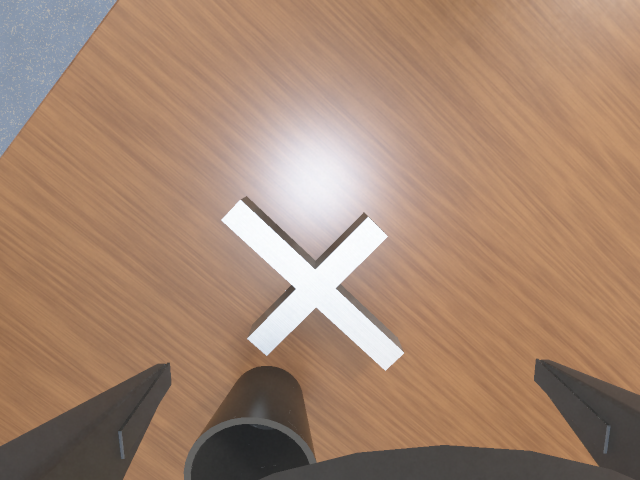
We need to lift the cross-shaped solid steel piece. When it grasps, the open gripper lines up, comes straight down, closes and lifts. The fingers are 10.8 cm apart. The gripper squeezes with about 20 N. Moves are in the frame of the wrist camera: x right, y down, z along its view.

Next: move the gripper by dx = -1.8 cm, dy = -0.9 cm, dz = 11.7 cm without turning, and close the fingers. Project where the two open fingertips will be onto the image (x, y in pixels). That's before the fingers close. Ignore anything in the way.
(209, 293) and (400, 291)

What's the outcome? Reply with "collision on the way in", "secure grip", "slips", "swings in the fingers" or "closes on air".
closes on air
